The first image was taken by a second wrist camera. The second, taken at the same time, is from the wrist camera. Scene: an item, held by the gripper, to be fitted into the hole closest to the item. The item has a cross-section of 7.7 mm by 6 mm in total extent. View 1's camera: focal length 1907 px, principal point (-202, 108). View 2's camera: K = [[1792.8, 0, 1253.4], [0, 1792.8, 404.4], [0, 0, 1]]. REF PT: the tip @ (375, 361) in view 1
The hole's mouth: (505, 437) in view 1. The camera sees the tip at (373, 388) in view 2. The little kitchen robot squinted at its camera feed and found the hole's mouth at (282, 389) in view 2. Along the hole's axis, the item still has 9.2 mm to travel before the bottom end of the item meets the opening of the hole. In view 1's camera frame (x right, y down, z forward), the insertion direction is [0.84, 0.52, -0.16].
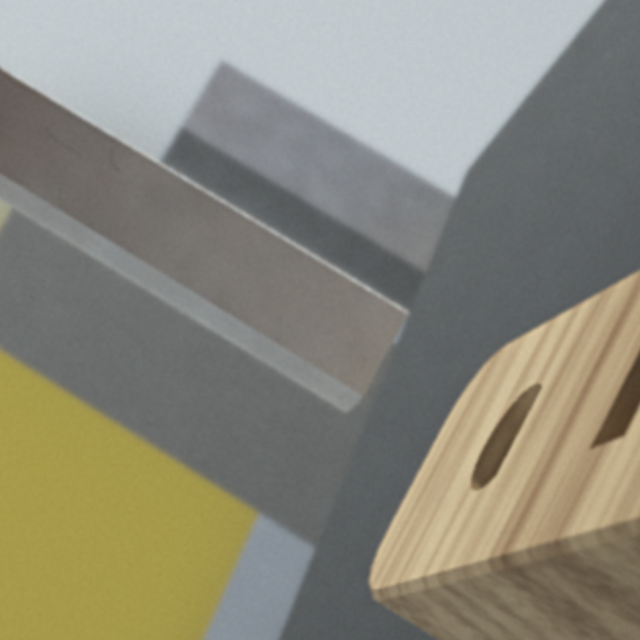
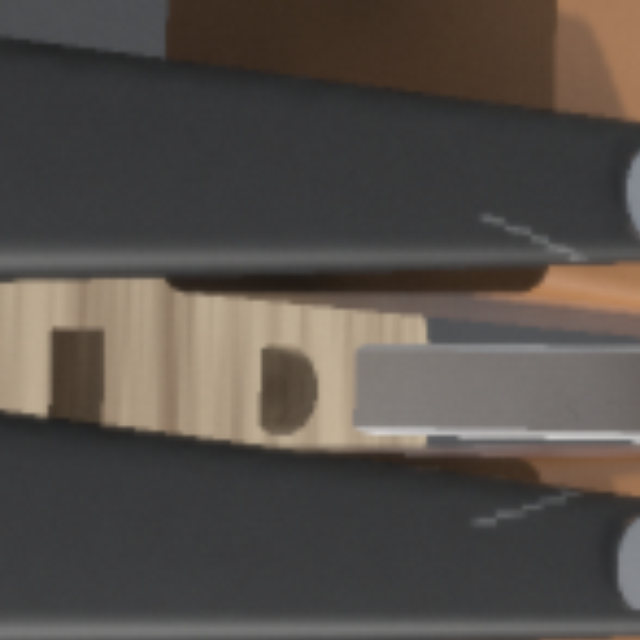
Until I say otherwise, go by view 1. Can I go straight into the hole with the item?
Yes. It's lined up and straight, so guide it straight in.
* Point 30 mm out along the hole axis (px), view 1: (100, 190)
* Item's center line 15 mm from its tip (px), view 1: (174, 238)
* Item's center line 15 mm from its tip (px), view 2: (526, 391)
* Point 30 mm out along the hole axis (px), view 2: (586, 394)
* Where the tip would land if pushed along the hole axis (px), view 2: (283, 387)
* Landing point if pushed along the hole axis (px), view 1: (504, 439)

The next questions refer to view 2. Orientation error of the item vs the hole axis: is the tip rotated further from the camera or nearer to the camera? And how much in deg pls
0°
